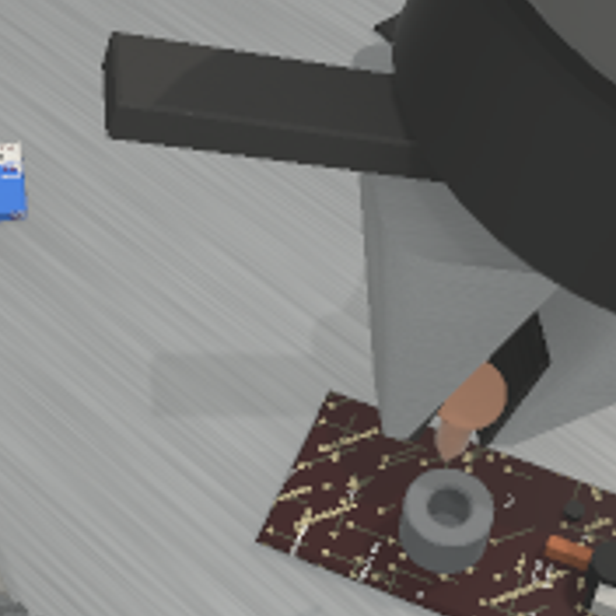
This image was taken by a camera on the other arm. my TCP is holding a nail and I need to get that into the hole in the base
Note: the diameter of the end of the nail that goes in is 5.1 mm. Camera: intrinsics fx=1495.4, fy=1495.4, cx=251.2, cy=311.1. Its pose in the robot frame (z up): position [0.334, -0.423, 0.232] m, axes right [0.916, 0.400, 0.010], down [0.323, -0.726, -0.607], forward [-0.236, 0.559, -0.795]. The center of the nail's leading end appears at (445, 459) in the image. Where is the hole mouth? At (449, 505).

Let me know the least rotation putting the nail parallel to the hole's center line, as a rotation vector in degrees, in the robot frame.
[-9, -4, 0]

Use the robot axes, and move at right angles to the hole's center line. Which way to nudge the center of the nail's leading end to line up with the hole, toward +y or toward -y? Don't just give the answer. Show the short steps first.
Move to the right ≈ 2.2 mm, along [0.99, 0.15, 0.00]
Move further from the camera ≈ 0.9 mm, along [-0.15, 0.99, 0.00]
y: 2.2 × 0.15 + 0.9 × 0.99 = 1.2 mm
Final answer: +y

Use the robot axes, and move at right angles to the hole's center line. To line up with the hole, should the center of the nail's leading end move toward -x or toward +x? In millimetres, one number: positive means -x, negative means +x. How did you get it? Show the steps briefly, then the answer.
Move to the right ≈ 2.2 mm, along [0.99, 0.15, 0.00]
Move further from the camera ≈ 0.9 mm, along [-0.15, 0.99, 0.00]
x: 2.2 × 0.99 + 0.9 × -0.15 = 2.0 mm
Final answer: -2.0

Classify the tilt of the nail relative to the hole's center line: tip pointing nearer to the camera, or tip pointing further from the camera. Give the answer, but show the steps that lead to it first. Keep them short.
Tip at (445, 459)
20 mm back along its center line: (461, 409)
If it were straight, that would be at (460, 388)
The difference has a component of 19.0 px nearer to the camera
At about 5.51 px/mm, that's 19.0 / 5.51 = 3.4 mm
Its top leans asin(3.4 / 20) = 10° that way, so its tip points further from the camera
Final answer: Further

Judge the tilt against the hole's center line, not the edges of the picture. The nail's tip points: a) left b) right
a

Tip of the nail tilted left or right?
Left

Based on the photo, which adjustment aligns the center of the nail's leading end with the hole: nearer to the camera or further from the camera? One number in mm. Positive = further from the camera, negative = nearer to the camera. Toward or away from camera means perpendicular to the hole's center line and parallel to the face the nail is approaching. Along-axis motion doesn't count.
0.9

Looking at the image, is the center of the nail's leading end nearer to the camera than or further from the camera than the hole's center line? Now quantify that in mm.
0.9 mm nearer

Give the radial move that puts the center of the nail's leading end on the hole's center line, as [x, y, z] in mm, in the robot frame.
[2.1, 1.2, 0.0]

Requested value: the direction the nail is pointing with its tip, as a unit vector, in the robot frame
[-0.07, 0.16, -0.98]
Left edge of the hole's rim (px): (428, 500)
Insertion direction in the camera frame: [-0.01, 0.61, 0.79]
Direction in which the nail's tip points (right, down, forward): [0.00, 0.46, 0.89]
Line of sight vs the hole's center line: 31 deg
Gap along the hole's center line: 15.2 mm
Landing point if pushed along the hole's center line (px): (435, 506)
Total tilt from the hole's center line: 10 deg
